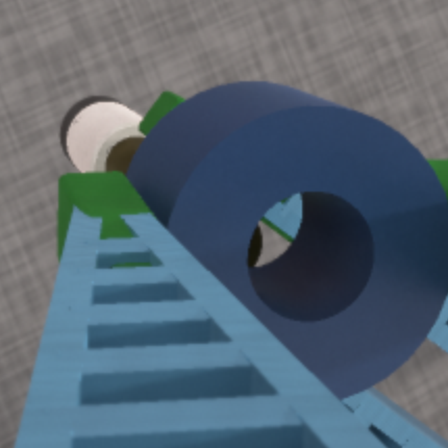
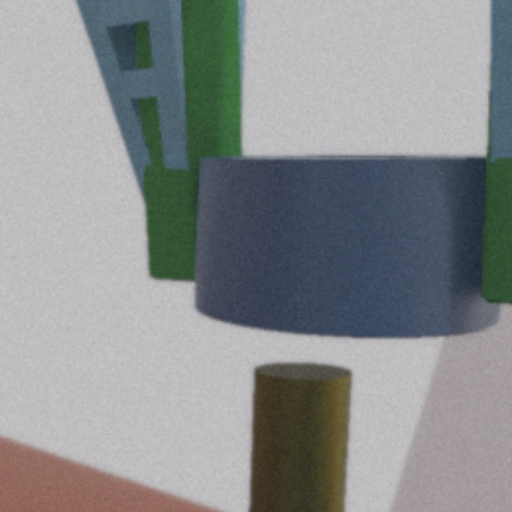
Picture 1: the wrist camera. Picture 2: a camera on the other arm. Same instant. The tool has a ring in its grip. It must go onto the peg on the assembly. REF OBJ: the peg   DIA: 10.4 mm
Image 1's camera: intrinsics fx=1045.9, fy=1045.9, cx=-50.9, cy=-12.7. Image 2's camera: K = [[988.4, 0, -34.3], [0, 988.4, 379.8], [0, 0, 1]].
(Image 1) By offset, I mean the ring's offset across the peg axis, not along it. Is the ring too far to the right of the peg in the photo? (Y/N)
Y

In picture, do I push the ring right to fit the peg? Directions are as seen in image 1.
No

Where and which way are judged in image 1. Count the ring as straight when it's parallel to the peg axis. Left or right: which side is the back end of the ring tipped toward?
Right

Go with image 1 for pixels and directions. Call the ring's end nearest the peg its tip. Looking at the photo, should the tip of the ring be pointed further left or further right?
It should be pointed further right.

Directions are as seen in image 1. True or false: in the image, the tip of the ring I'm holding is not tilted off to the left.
False

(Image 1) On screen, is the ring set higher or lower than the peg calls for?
higher

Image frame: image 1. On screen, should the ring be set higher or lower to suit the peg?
lower
